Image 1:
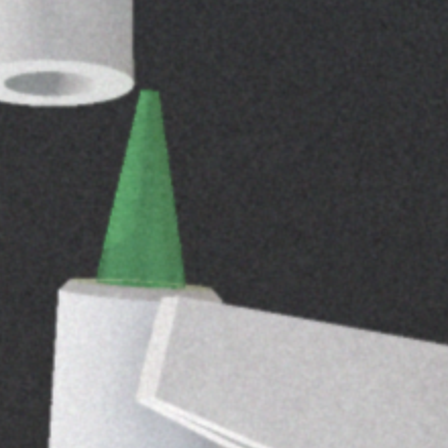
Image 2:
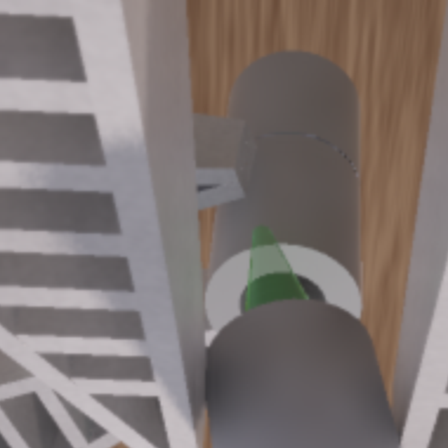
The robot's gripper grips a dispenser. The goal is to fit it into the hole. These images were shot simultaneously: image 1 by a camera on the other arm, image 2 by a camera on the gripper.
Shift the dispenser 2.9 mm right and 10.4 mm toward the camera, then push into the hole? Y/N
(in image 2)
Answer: No. That move goes the wrong way. Swing the dispenser's back end 10° left, pivoting on its tip. Move the dispenser 2.9 mm right and 10.4 mm away from the camera. Then guide it straight in.
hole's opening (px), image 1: (50, 84)
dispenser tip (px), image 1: (149, 91)
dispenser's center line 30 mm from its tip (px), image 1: (135, 387)
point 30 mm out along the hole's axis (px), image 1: (45, 386)
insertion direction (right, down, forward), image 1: [0.00, -0.93, 0.37]
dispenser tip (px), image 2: (261, 232)
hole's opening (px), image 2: (283, 306)
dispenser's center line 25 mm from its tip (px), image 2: (294, 395)
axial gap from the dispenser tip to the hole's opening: 0.3 mm
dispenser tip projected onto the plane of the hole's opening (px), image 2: (262, 230)
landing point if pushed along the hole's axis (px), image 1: (149, 89)
